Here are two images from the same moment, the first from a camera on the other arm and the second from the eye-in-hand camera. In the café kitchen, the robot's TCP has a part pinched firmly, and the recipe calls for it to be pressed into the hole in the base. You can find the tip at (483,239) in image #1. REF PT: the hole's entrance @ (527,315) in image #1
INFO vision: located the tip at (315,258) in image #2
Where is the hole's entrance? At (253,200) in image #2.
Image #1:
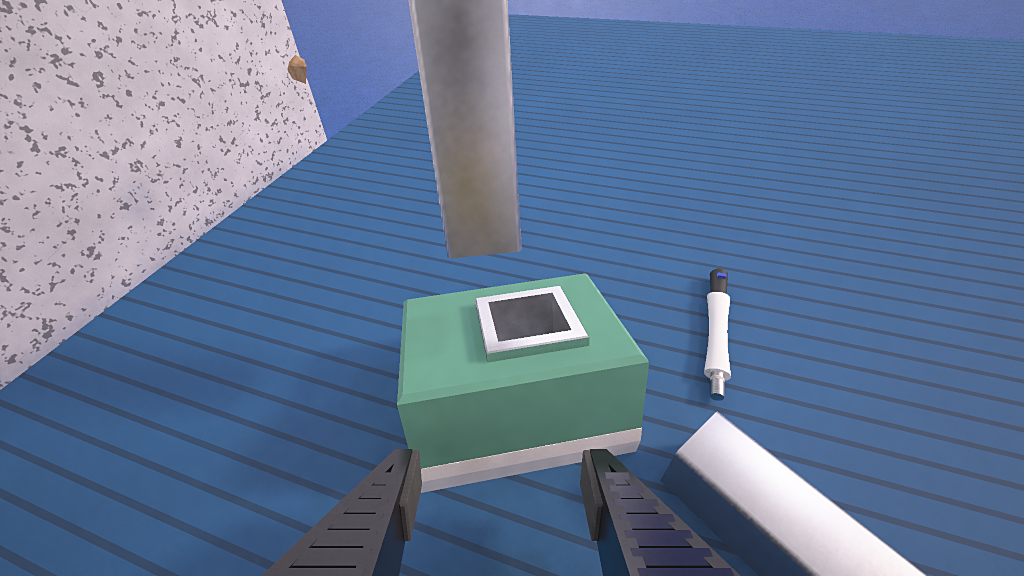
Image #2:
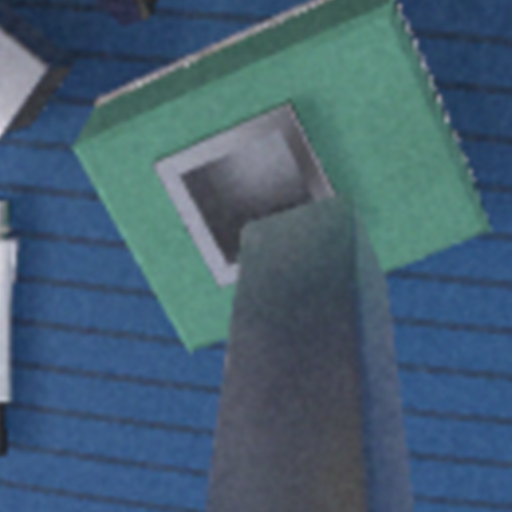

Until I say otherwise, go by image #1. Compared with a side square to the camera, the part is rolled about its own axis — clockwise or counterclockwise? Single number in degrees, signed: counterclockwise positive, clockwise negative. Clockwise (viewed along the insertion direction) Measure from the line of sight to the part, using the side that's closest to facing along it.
0
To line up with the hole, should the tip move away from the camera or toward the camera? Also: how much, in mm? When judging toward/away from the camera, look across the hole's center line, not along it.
Toward, 4.2 mm
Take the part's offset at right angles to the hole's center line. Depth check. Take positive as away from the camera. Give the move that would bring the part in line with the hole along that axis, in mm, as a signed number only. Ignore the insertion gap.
-4.2
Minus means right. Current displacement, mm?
11.1 mm
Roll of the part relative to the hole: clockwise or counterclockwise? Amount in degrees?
Clockwise, 5 deg
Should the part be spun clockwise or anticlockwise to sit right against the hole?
anticlockwise
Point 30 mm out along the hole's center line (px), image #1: (522,222)
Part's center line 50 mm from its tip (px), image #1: (462,39)
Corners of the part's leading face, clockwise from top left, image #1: (448,229), (514,222), (522,251), (447,259)
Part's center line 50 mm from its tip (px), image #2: (315,418)
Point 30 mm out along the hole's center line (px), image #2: (244,269)
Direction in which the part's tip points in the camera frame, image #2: [0.00, -0.38, 0.92]
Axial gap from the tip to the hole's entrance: 24.2 mm
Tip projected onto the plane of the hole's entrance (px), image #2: (315,203)
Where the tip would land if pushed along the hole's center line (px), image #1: (490,310)
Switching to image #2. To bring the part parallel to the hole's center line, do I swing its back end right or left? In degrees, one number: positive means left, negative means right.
0
